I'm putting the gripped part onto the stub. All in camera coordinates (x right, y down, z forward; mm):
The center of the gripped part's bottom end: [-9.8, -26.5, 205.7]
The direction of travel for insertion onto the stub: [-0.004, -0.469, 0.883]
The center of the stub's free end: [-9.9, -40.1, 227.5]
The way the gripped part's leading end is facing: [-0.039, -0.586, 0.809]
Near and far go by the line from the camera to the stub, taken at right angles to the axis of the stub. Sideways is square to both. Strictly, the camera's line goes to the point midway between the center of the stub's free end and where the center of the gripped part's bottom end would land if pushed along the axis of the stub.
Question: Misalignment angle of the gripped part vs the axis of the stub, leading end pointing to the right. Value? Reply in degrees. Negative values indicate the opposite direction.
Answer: -3

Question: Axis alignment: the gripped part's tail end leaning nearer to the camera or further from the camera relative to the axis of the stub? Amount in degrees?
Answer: 8° further

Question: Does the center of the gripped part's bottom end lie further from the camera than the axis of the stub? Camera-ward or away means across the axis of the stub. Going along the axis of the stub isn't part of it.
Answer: yes
